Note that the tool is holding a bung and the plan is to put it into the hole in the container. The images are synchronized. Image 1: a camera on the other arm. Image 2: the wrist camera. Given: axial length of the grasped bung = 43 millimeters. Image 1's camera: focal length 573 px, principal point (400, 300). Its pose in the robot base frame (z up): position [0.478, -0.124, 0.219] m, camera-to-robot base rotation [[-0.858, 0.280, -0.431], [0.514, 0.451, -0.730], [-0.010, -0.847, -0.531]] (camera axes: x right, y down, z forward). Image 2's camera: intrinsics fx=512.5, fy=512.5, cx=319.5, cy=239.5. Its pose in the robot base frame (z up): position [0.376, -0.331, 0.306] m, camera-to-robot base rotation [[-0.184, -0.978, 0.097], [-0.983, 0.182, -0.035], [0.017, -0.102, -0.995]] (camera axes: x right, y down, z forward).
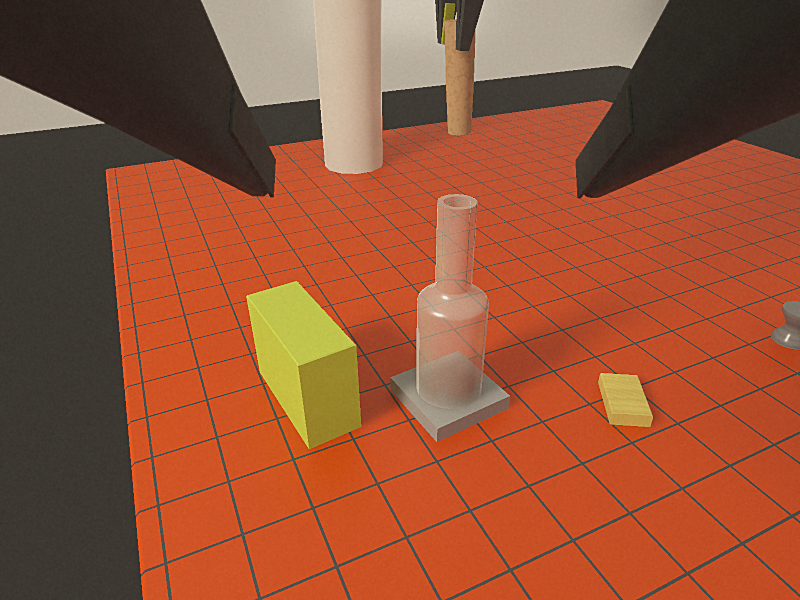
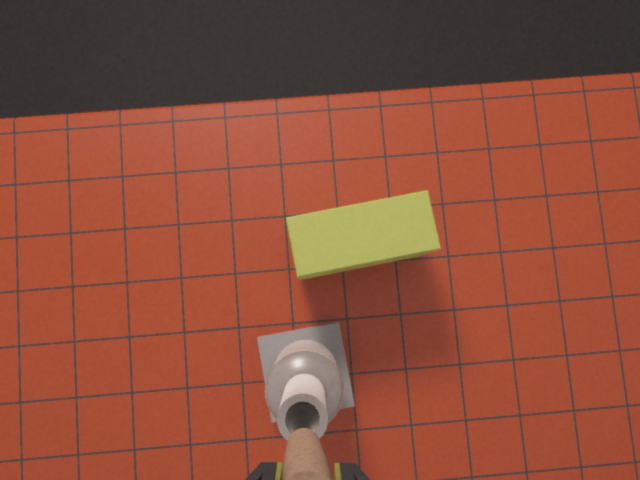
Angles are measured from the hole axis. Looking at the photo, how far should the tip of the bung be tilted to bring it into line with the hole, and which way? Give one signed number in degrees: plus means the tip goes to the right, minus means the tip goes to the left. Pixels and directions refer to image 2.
2.3°
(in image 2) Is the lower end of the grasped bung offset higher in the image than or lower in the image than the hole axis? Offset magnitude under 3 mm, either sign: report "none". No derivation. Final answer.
none
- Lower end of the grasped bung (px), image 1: (459, 132)
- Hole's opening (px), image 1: (457, 201)
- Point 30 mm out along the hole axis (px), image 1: (460, 135)
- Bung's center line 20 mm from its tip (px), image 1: (459, 82)
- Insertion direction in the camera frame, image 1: [0.01, 0.85, 0.53]
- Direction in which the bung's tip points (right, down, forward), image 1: [0.05, 0.86, 0.51]
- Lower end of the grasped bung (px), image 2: (303, 445)
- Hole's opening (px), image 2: (302, 419)
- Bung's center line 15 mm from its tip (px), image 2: (304, 460)
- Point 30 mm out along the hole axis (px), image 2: (300, 444)
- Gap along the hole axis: 31 mm
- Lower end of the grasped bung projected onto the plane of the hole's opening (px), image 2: (304, 419)
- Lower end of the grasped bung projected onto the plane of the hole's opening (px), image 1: (456, 200)
